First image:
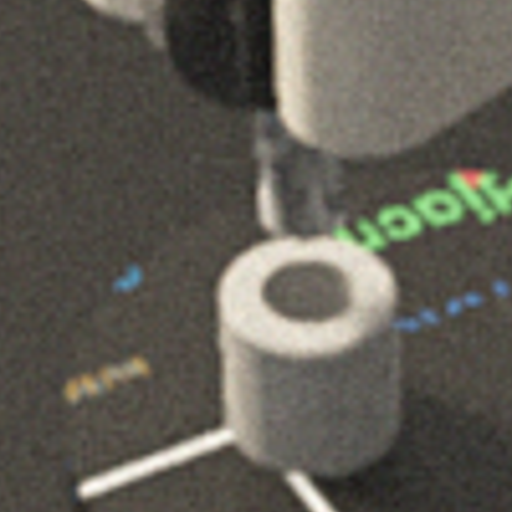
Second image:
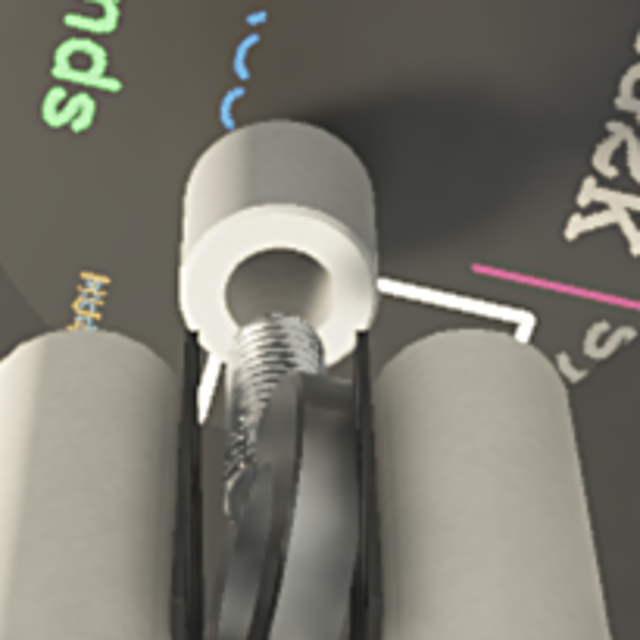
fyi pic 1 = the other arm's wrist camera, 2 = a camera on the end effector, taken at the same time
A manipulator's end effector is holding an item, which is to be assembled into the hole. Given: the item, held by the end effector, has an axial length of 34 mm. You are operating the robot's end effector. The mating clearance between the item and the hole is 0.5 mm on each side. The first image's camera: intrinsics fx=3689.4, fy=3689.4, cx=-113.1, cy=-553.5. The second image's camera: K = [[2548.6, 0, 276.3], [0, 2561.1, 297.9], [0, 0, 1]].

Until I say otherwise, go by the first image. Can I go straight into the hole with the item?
Yes. It's lined up and straight, so slide it straight in.
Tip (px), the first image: (304, 216)
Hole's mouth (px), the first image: (309, 291)
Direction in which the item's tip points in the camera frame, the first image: [0.08, 0.88, 0.47]
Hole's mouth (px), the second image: (279, 295)
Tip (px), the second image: (276, 354)
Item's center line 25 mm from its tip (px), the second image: (276, 614)
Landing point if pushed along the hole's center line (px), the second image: (276, 296)
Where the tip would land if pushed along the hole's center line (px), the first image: (306, 290)
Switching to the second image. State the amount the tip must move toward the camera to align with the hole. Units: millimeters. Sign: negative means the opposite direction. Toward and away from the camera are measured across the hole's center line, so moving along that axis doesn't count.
0
